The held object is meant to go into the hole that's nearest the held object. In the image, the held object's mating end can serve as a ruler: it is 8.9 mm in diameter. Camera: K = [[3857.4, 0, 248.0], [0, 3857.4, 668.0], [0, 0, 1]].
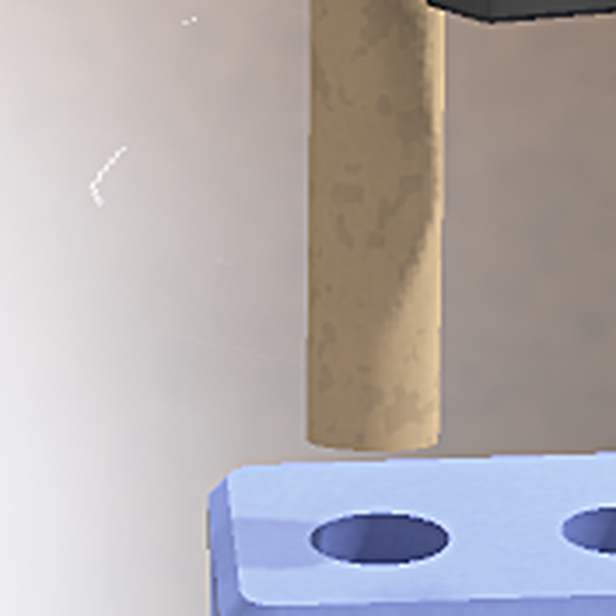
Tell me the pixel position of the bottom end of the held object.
x=372, y=440
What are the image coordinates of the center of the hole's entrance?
x=379, y=538
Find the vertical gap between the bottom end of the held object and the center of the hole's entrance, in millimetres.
7 mm
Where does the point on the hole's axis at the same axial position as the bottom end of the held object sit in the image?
x=379, y=438
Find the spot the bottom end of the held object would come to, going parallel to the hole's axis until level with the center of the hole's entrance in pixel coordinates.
x=372, y=541
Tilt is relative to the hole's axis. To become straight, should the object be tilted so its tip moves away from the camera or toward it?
It should be tilted so its tip moves away from the camera.
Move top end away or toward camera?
toward
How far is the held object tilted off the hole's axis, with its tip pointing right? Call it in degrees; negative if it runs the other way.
-1
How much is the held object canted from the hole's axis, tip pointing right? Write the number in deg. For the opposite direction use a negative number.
-1
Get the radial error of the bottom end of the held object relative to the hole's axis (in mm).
1 mm
